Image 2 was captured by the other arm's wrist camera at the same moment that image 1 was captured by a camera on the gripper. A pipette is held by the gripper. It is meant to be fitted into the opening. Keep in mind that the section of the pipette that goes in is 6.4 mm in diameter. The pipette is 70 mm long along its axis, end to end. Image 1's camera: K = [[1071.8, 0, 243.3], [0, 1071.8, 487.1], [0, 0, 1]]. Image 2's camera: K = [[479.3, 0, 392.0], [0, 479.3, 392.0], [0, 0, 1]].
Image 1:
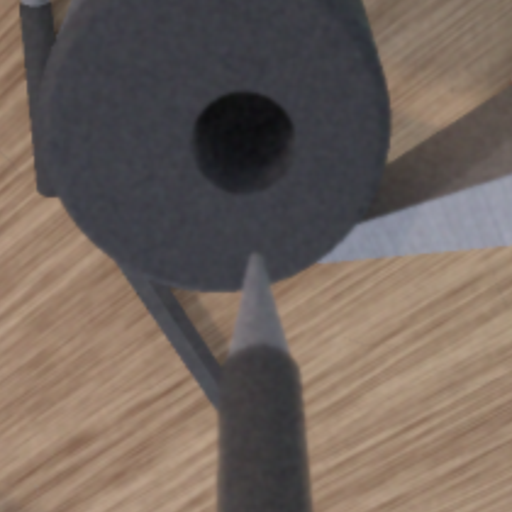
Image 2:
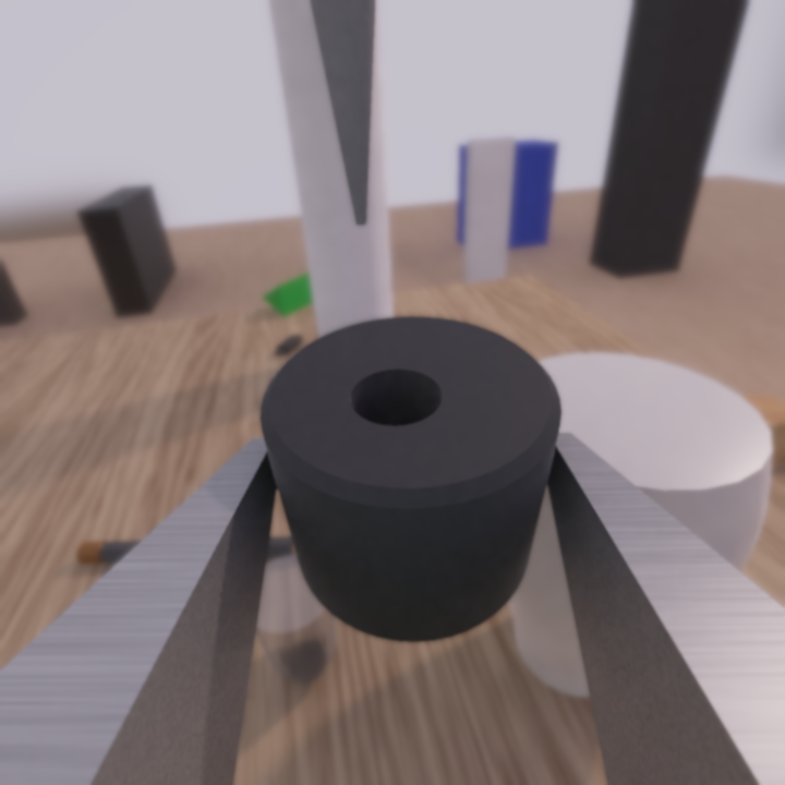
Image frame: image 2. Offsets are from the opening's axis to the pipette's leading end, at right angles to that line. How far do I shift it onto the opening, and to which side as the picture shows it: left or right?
3.0 mm to the right
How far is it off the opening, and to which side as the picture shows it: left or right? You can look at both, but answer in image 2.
3.0 mm to the left
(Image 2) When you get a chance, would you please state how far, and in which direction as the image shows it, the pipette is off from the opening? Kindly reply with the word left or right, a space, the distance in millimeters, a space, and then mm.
left 3.0 mm
